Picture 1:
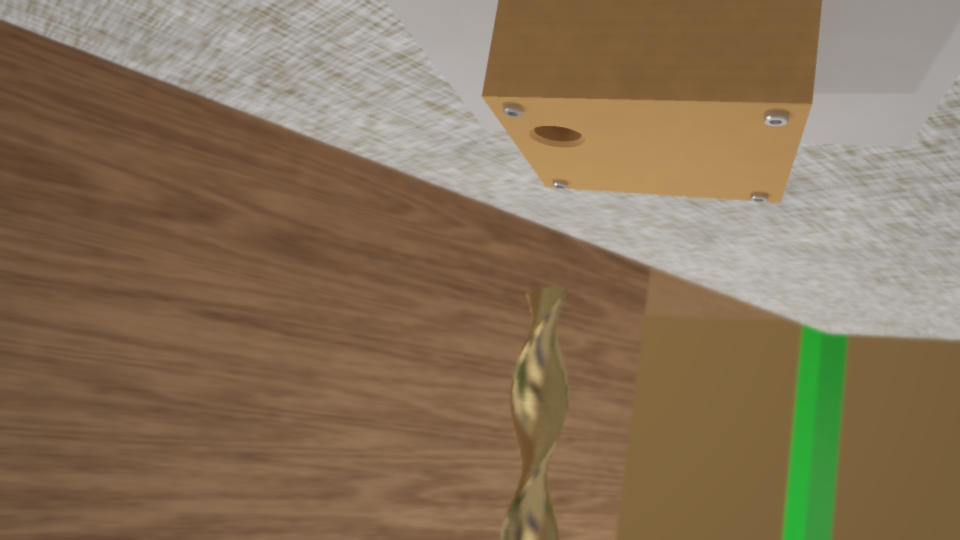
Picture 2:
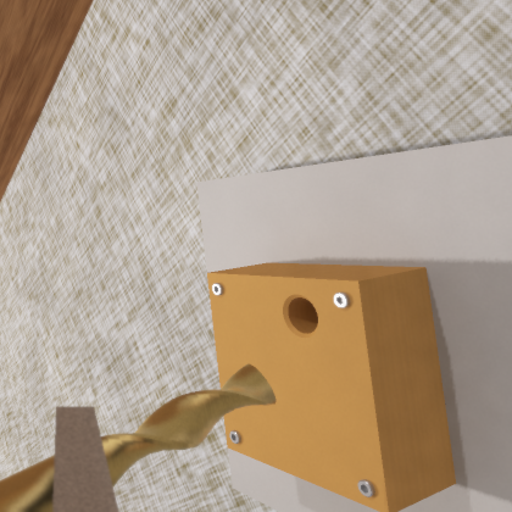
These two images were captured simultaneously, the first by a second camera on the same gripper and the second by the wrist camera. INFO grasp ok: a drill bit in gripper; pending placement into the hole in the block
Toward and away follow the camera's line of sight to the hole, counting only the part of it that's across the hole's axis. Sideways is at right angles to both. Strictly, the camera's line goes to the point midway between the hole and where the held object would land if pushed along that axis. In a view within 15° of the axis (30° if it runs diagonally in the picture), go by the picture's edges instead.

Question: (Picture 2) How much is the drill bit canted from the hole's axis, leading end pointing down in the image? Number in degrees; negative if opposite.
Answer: -7.1

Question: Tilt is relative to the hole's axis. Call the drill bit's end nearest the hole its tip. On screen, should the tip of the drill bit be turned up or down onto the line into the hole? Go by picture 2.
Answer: down
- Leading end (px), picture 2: (260,383)

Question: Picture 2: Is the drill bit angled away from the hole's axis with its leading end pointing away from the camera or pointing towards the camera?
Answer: Away
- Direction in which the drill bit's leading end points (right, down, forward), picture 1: [0.09, -0.96, 0.27]

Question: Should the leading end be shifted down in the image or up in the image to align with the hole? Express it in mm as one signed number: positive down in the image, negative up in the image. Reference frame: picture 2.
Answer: -14.3

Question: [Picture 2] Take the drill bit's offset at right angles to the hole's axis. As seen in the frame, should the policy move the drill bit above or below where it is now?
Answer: Above
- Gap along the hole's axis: 39.2 mm
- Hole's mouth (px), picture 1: (557,137)

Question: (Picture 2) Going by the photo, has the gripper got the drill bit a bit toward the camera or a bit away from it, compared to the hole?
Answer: A bit toward the camera, 16.8 mm.

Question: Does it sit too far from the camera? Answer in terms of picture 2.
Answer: No.
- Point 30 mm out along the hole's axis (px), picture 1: (537,263)
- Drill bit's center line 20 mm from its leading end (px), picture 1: (539,397)
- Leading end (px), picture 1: (546,292)
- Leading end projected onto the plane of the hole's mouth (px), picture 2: (365,353)
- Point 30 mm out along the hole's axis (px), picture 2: (225,333)
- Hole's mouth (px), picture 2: (300,316)
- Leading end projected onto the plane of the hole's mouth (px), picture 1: (575,99)
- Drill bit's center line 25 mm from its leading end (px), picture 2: (188,420)

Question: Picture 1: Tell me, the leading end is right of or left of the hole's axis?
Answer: Right

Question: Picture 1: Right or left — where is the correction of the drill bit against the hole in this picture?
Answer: Left
